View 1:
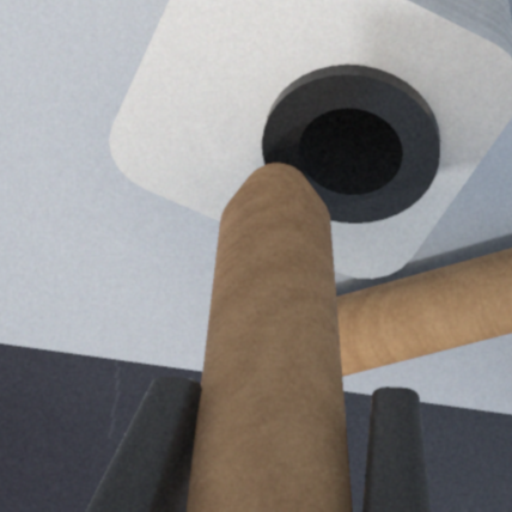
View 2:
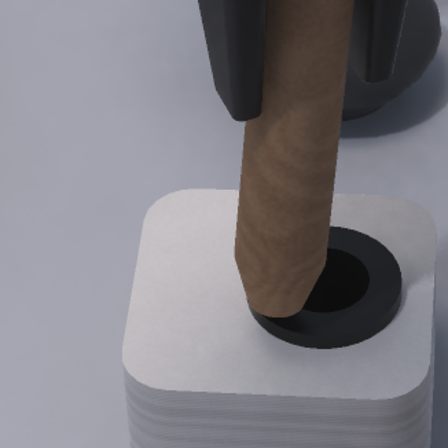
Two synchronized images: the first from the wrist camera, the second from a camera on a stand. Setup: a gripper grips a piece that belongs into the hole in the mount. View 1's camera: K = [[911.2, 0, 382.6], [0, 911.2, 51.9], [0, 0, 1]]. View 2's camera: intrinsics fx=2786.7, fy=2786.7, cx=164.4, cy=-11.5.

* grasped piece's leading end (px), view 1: [276, 191]
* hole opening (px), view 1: [350, 152]
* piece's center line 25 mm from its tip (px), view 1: [274, 296]
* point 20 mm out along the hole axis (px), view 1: [338, 236]
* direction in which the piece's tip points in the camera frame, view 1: [-0.10, -0.41, 0.91]
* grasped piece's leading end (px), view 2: [275, 299]
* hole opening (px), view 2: [323, 279]
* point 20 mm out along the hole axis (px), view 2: [321, 198]
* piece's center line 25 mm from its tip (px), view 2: [286, 184]
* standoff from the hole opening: 4 mm
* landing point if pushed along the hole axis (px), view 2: [276, 315]
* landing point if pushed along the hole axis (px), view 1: [280, 175]

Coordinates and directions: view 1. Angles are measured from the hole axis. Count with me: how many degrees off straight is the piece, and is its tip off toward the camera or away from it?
6 degrees, away from the camera.

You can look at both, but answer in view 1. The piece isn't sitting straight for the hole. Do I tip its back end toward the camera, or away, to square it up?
Away

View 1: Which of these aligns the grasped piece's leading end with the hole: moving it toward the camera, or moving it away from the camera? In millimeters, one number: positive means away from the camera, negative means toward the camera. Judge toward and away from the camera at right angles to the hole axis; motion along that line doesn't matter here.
-7
